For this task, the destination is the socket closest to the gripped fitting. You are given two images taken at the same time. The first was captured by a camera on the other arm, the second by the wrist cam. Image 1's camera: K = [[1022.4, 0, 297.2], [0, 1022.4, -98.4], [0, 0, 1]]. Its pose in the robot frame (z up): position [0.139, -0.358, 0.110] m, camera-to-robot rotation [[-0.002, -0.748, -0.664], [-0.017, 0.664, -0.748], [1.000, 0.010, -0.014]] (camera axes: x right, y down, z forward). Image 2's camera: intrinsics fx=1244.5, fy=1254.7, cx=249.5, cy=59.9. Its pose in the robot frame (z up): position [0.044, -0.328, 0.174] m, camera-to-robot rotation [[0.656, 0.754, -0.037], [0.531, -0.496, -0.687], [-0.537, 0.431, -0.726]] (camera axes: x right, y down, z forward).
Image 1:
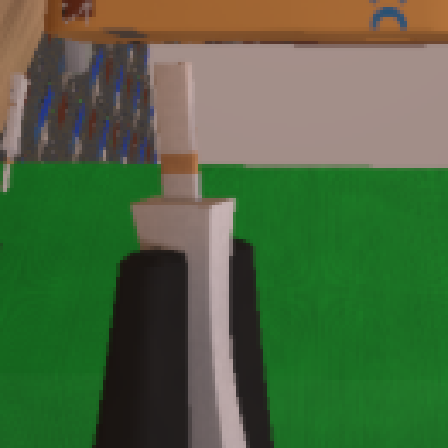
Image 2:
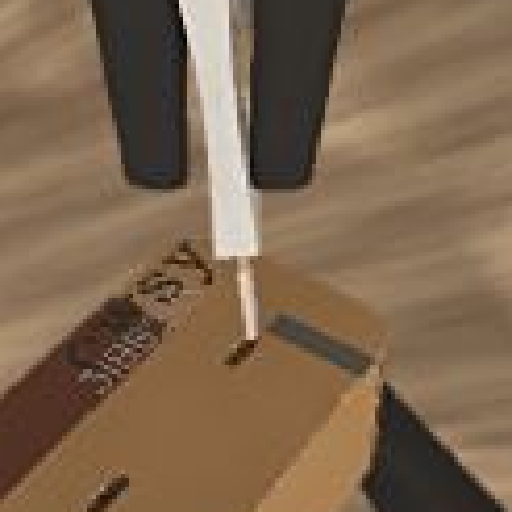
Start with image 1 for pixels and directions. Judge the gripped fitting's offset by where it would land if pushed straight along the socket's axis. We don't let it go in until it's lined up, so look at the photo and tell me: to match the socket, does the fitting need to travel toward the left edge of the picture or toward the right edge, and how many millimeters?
Toward the right edge, 1.4 mm
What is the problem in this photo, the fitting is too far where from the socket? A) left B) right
A
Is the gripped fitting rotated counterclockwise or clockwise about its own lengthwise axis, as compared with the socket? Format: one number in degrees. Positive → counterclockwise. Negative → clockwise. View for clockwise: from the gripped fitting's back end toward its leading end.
33
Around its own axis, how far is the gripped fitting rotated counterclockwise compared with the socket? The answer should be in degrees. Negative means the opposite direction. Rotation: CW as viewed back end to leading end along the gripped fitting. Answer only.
33
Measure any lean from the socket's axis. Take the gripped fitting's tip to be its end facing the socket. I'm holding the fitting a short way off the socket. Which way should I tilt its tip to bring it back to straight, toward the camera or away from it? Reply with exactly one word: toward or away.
away
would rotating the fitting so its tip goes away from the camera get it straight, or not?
yes
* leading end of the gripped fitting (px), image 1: [171, 62]
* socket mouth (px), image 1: [186, 37]
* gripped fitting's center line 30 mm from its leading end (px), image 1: [194, 372]
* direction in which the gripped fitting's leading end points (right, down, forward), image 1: [-0.09, -0.99, 0.12]
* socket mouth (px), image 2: [242, 350]
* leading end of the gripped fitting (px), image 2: [251, 323]
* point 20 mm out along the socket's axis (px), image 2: [244, 186]
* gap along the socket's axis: 2.5 mm
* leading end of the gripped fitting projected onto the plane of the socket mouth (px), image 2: [250, 342]
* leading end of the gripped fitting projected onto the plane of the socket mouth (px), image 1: [172, 37]
